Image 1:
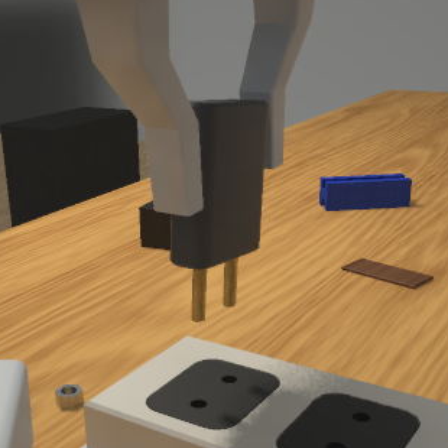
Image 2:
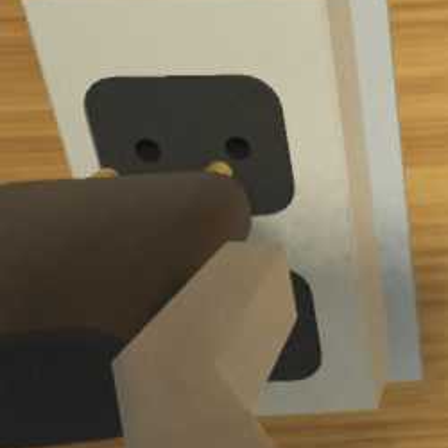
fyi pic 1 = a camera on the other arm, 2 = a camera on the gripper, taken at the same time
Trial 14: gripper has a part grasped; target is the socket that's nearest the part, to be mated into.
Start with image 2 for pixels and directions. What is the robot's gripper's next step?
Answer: Swing the part's back end 6° to the left, pivoting on its tip. Move the part 5.7 mm to the left and 3.4 mm toward the bottom of the picture. Then slide it straight in.
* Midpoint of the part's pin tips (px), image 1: (214,313)
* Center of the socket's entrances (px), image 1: (214,391)
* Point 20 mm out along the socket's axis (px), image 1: (213,335)
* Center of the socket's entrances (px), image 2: (192,149)
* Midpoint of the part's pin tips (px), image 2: (165,174)
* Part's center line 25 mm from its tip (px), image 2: (108,232)
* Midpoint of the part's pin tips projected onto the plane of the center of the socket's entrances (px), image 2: (216,134)
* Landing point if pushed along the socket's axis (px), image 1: (214,381)
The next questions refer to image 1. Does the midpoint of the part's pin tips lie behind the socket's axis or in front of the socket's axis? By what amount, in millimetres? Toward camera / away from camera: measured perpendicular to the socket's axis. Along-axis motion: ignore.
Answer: 6.6 mm behind
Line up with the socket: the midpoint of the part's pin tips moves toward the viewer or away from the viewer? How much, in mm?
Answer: 6.6 mm toward
